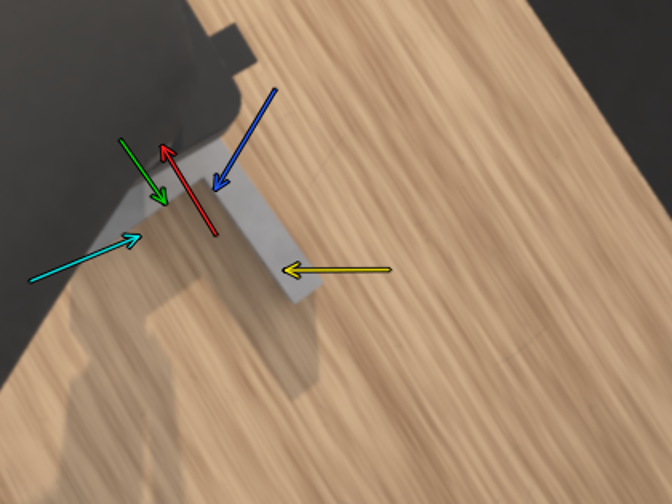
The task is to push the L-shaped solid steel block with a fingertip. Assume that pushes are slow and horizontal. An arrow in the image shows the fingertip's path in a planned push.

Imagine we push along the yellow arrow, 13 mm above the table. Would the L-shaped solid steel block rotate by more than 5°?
Yes
